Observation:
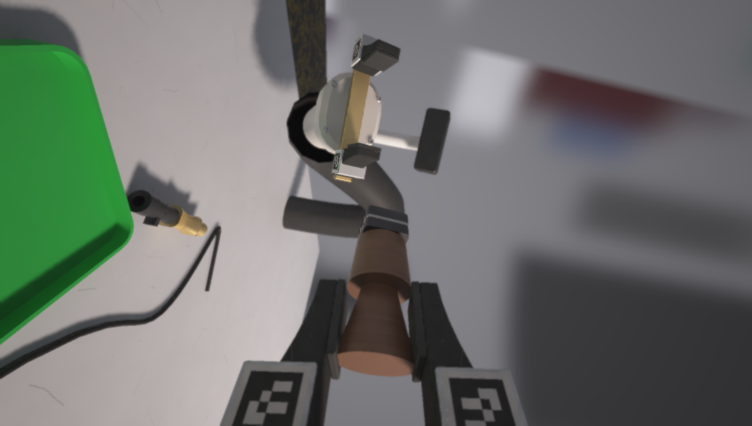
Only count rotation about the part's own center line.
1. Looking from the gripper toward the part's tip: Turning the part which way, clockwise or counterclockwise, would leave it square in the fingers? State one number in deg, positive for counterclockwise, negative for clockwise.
14.5
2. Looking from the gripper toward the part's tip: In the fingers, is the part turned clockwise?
Yes
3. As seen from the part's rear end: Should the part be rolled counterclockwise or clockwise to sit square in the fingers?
Counterclockwise
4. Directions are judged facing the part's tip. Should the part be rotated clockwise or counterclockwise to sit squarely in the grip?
Clockwise
